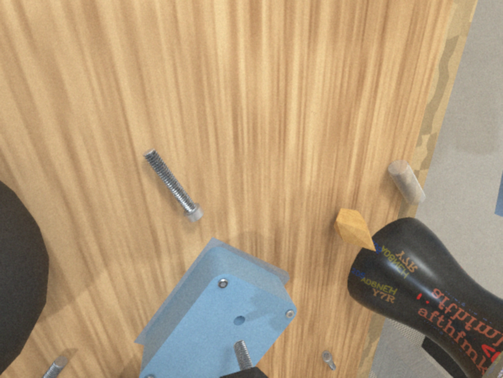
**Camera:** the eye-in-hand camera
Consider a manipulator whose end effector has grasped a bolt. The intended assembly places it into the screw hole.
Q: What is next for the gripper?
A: Tilt the bolt's back end 3.3° left and 3.2° toward the camera, pivoting on its leading end. Move the bolt 3.1 mm right and 0.9 mm toward the camera. Then guide it straight in.
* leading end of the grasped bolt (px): (239, 344)
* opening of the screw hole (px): (239, 320)
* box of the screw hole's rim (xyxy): [233, 315, 245, 325]
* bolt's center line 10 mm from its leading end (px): (245, 364)
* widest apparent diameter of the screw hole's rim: 12 px
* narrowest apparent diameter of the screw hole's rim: 9 px
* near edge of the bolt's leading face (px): (238, 340)
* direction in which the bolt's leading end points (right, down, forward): [-0.34, -0.34, 0.88]
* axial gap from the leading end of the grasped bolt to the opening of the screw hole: 11.8 mm
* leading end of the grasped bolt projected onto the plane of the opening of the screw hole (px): (234, 324)
